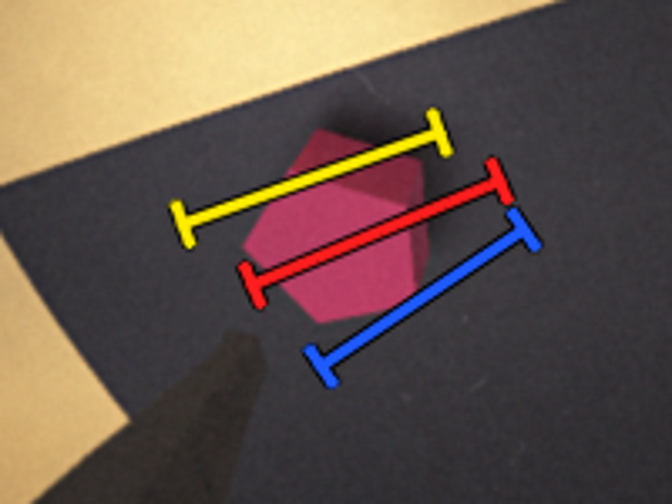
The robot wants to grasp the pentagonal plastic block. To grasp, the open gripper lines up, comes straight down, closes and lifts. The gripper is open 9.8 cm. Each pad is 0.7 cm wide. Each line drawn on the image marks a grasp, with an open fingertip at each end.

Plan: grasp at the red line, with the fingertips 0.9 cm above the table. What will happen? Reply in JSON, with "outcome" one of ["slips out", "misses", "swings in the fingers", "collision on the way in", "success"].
{"outcome": "success"}
